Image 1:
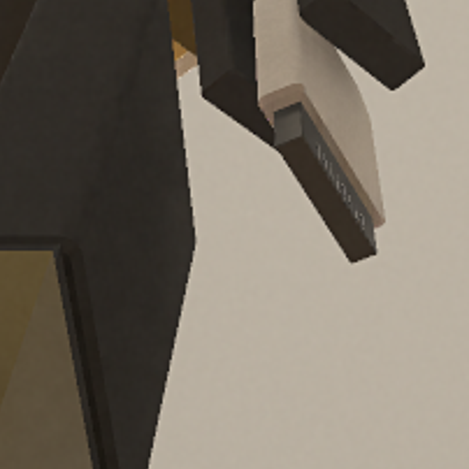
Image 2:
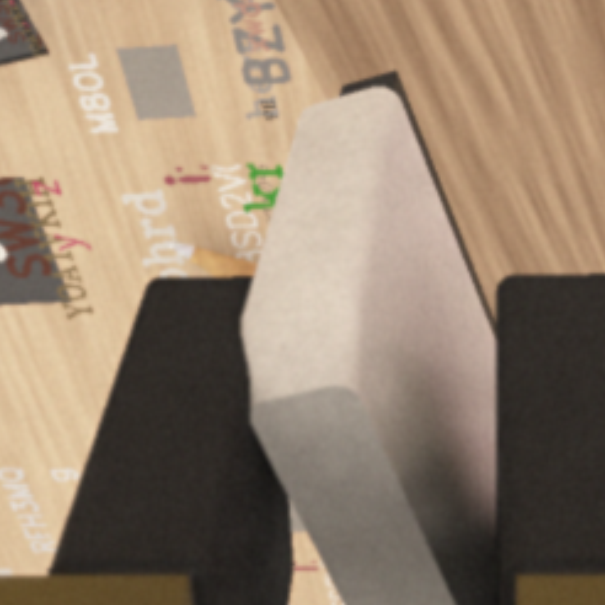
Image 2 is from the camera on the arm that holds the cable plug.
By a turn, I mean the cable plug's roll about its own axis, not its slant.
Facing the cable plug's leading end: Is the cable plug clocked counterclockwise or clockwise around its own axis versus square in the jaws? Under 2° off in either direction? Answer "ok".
clockwise
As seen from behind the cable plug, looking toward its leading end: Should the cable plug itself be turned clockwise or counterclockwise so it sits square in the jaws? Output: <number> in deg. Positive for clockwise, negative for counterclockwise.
18
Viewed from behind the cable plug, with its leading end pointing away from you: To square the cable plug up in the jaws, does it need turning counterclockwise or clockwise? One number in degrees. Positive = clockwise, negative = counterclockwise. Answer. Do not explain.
18
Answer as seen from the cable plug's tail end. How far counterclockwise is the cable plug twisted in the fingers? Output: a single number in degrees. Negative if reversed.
18
